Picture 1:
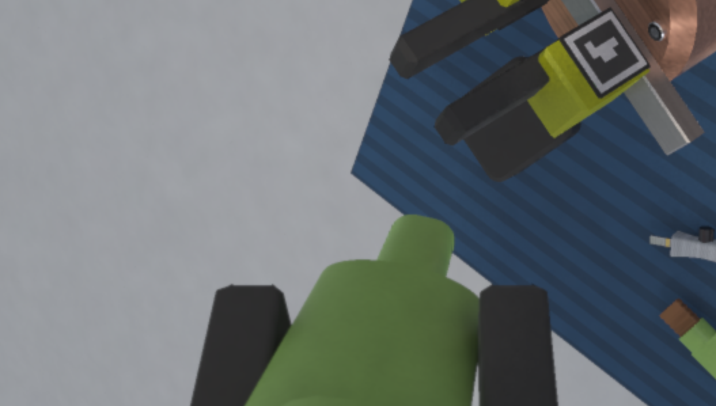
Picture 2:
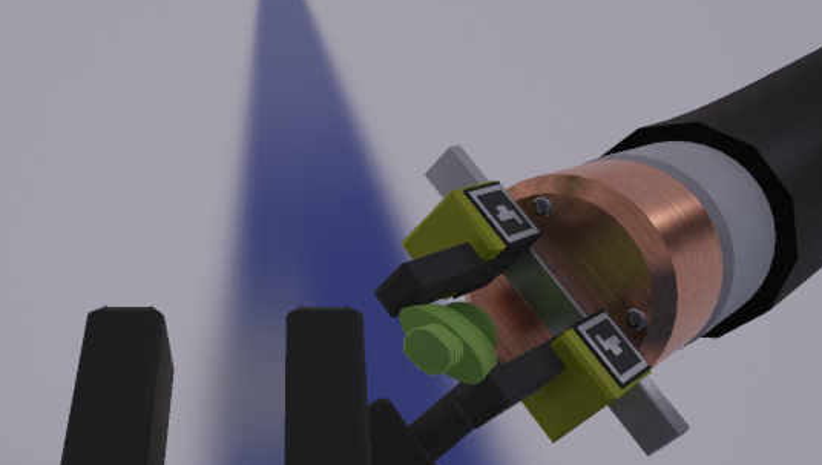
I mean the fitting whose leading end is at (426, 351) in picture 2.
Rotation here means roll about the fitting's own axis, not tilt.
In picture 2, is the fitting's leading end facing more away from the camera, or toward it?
toward
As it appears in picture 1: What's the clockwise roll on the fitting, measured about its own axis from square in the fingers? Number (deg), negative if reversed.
11
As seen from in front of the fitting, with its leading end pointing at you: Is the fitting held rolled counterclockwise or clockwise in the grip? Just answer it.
counterclockwise
